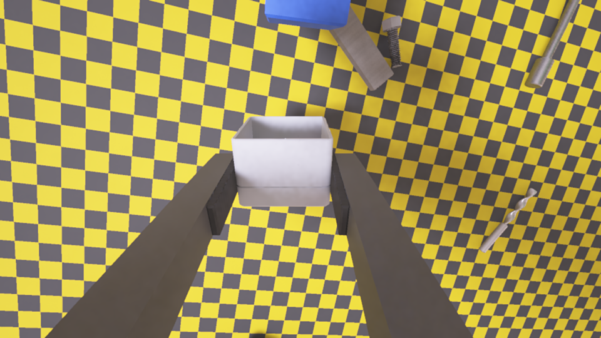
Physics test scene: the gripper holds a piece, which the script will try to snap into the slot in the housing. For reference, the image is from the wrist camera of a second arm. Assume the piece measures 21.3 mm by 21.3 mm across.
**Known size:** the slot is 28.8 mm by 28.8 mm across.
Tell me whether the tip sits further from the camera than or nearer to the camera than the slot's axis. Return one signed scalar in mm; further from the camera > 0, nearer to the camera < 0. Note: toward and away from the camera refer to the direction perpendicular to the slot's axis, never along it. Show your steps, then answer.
Tip at (302, 24), slot at (284, 126)
Gap along the axis ≈ 31.3 mm
Pushed straight in, it lands at (302, 127)
Its miss has a component of 1.7 px nearer to the camera
Scale that way ≈ 0.75 px/mm
Offset = 1.7 / 0.75 = 2.3 mm
So: -2.3

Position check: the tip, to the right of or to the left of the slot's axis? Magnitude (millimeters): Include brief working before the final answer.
Tip at (302, 24), slot at (284, 126)
Gap along the axis ≈ 31.3 mm
Pushed straight in, it lands at (302, 127)
Its miss has a component of 17.6 px to the right
Scale that way ≈ 2.84 px/mm
Offset = 17.6 / 2.84 = 6.2 mm
So: 6.2 mm right

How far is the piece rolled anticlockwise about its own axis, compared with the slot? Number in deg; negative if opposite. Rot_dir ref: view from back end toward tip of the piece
5

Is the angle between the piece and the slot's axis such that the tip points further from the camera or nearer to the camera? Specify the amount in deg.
2° further

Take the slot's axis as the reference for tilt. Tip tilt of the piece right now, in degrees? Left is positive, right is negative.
+6°

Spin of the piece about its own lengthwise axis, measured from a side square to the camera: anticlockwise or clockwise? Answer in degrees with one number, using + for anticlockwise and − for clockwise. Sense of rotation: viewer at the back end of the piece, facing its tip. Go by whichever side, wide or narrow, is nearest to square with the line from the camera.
5
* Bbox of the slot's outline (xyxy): [234, 116, 329, 138]
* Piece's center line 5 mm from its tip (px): (304, 4)
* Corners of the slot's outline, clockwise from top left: (251, 116), (321, 116), (329, 138), (234, 138)
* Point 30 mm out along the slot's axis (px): (282, 30)
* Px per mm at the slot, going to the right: 2.8
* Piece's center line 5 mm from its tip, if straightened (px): (302, 4)
